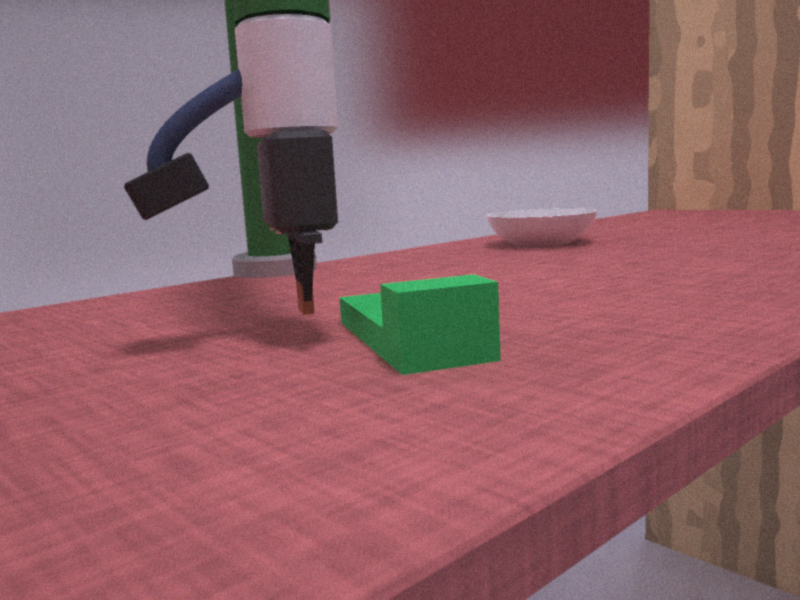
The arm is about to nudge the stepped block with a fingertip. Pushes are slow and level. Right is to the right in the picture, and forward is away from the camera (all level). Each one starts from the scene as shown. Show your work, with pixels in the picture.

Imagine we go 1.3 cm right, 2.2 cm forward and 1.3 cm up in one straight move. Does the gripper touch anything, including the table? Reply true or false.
Path of the gripper's tip: (306, 311) to (328, 285)
Height above the table: 1.6 cm to 2.8 cm
Nothing is in the way.
Answer: false

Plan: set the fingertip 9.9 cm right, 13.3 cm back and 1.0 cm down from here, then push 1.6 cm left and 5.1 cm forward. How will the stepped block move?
Center of mass: (415, 320)
Path: (488, 379) to (445, 352)
The line of the push goes through the center of mass.
That leaves almost no lever to turn it.
Answer: It slides along with almost no turn.

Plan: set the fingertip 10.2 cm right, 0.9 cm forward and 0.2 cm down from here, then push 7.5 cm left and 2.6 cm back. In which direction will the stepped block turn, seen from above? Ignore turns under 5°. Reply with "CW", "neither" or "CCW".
Center of mass: (415, 320)
Path: (465, 302) to (347, 317)
Looking along the push, its line passes 3.3 cm right of the center of mass.
Pushing on the right turns it counterclockwise.
Answer: CCW

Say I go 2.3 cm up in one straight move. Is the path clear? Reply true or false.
Path of the gripper's tip: (306, 311) to (303, 275)
Height above the table: 1.6 cm to 3.9 cm
Nothing is in the way.
Answer: true

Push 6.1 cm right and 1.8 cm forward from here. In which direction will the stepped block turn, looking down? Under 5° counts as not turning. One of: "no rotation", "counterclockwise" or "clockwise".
Center of mass: (415, 320)
Path: (306, 311) to (401, 301)
Looking along the push, its line passes 5.5 cm left of the center of mass.
Pushing on the left turns it clockwise.
Answer: clockwise

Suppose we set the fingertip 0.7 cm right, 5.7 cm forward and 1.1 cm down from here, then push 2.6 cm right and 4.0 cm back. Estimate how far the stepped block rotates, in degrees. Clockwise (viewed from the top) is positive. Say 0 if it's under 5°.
Center of mass: (415, 320)
Path: (327, 310) to (360, 319)
Looking along the push, its line passes 0.1 cm right of the center of mass.
That leaves almost no lever to turn it.
Answer: 0
